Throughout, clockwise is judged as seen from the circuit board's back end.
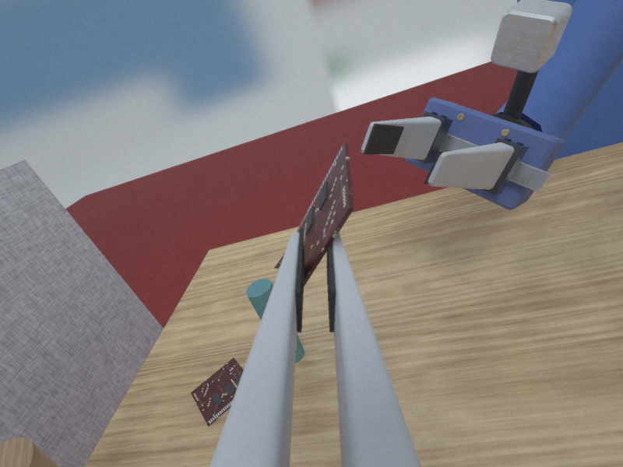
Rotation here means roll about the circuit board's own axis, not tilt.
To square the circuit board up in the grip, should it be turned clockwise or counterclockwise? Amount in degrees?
counterclockwise, 25°
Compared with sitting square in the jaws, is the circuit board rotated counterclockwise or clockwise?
clockwise
